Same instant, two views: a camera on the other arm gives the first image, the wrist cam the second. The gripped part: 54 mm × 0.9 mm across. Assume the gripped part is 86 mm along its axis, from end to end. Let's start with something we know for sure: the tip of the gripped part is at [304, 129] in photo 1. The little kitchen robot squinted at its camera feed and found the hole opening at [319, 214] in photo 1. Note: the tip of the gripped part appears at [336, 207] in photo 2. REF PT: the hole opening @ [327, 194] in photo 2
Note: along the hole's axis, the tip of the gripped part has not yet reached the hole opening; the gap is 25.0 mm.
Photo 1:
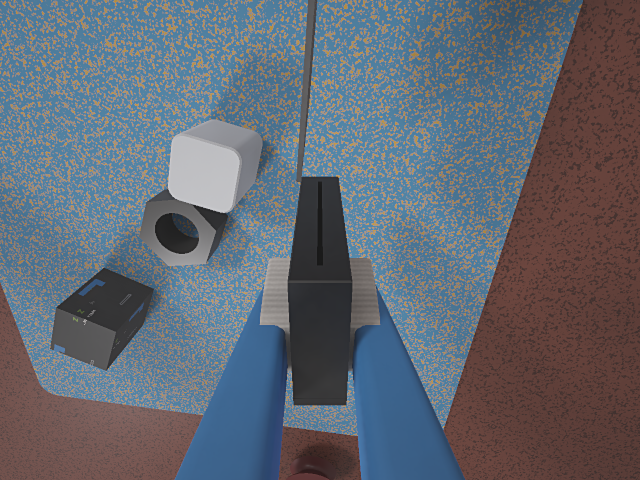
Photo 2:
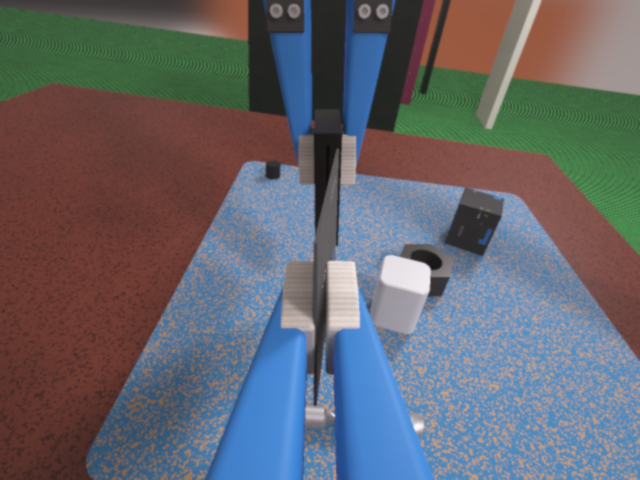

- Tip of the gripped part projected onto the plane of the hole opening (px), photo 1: [306, 225]
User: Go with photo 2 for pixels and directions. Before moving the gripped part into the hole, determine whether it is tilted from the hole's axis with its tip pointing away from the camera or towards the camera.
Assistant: Away
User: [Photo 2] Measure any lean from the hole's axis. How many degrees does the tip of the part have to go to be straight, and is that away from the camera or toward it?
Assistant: 7.6°, toward the camera
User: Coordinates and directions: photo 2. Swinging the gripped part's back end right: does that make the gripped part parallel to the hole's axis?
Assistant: Yes
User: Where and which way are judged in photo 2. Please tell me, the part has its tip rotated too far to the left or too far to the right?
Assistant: Too far to the right.
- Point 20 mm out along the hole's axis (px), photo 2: [327, 214]
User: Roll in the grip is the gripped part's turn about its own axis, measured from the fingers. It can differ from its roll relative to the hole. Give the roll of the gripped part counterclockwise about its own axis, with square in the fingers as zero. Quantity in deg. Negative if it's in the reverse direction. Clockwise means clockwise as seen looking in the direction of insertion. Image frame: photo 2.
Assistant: -0.4
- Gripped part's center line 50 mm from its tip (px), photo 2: [326, 263]
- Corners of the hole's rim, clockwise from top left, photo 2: [326, 147], [329, 147], [327, 236], [325, 236]
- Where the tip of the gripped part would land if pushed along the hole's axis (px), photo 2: [334, 182]
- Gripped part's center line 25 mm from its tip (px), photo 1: [313, 5]
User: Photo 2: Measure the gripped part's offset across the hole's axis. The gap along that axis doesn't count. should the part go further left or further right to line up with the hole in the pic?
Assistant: further left
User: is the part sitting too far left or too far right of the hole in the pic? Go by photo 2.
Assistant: too far right
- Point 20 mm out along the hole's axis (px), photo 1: [319, 143]
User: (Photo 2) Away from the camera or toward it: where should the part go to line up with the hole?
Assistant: Away from it
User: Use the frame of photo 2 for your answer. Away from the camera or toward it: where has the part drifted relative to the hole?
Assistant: Toward it
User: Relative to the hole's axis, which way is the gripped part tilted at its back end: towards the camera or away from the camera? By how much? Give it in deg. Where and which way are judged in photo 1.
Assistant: Towards, 7.4°
